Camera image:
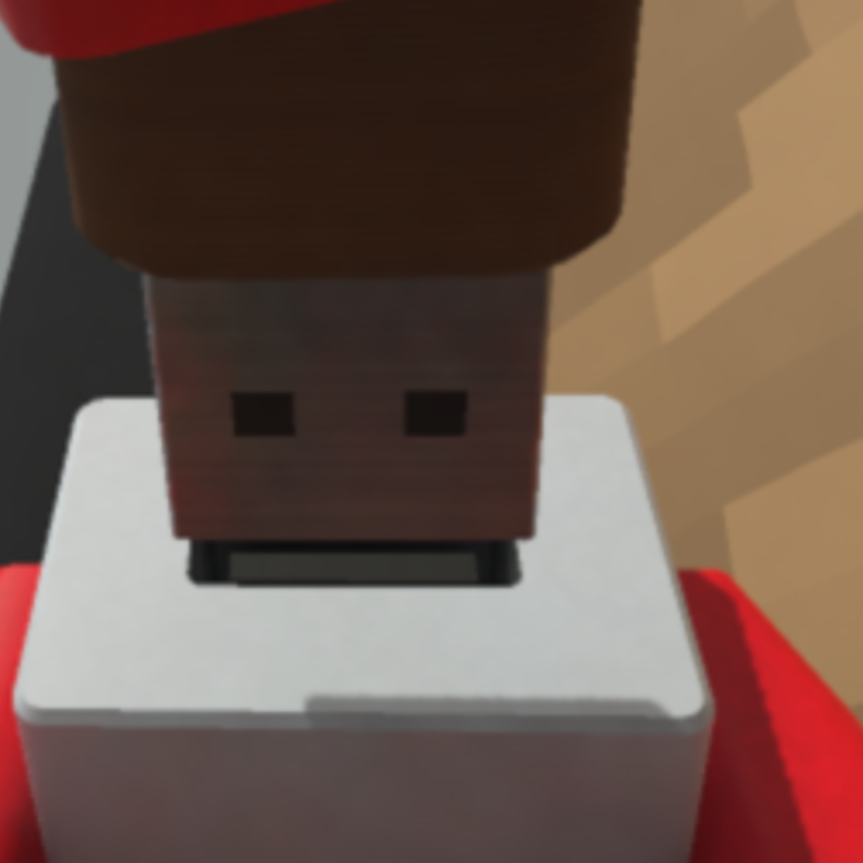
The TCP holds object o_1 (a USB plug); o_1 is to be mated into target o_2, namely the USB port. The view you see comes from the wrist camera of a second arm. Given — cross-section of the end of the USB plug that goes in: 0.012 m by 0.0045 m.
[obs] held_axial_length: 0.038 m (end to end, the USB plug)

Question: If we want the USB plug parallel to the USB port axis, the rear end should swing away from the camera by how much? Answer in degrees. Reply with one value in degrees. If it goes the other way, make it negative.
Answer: 0
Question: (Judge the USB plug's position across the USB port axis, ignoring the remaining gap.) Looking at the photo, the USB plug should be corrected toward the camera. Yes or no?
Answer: No
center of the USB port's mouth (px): (351, 534)
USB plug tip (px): (350, 495)
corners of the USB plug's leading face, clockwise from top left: (183, 450), (519, 449), (537, 546), (171, 545)
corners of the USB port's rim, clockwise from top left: (195, 486), (508, 485), (524, 588), (184, 586)
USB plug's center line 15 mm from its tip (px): (341, 116)
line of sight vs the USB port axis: 43°
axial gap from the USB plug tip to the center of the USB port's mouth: 6.5 mm
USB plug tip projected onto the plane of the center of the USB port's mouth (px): (353, 624)
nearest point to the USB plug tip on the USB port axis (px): (348, 409)
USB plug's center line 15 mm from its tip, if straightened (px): (341, 116)
